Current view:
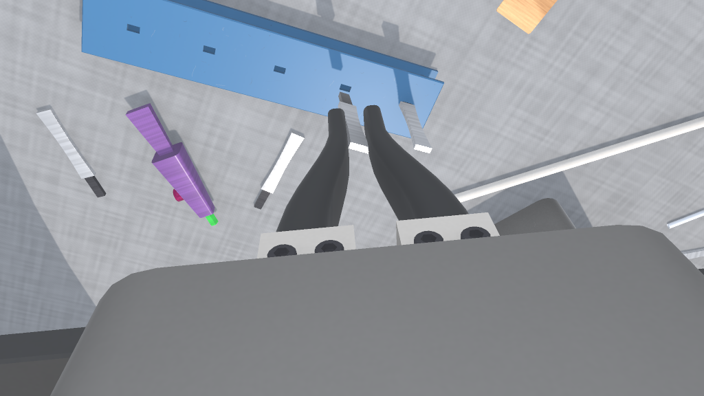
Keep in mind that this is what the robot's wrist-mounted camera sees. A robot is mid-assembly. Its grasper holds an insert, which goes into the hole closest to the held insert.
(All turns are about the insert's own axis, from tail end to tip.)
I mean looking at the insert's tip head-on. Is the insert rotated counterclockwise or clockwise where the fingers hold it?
counterclockwise
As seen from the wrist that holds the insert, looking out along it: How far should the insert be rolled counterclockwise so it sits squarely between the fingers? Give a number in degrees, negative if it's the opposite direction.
24
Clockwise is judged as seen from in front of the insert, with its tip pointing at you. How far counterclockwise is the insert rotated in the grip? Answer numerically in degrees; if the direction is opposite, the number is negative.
24
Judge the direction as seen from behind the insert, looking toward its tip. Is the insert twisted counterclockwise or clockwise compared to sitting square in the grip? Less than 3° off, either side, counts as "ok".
clockwise
